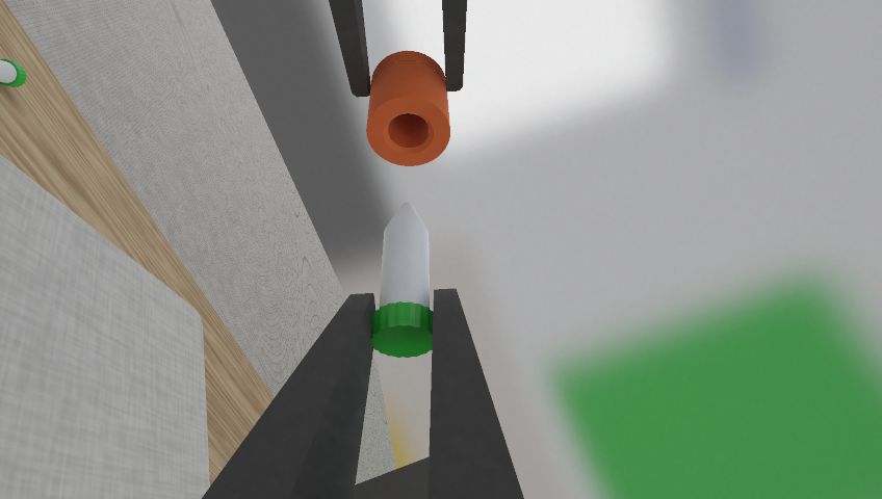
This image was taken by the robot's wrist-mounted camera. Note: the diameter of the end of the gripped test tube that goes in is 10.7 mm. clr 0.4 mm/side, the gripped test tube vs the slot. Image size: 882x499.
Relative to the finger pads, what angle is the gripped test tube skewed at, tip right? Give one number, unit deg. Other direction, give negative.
1
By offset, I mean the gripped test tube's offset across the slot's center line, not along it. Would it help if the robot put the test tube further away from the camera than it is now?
No
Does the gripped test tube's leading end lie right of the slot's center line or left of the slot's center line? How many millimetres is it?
0.2 mm left
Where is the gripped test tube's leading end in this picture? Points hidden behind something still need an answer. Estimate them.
[407, 205]
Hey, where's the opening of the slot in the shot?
[408, 133]
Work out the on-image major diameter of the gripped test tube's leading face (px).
11
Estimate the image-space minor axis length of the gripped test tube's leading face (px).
7
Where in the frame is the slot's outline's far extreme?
[408, 150]
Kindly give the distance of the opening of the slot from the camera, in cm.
13.5 cm
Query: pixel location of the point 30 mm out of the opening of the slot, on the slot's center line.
[407, 212]
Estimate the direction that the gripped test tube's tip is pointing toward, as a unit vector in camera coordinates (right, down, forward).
[-0.03, -0.77, 0.64]
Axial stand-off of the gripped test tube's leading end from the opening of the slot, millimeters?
23.2 mm
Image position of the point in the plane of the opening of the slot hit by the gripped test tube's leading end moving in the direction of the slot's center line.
[407, 147]
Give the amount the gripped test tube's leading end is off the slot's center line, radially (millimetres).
4.8
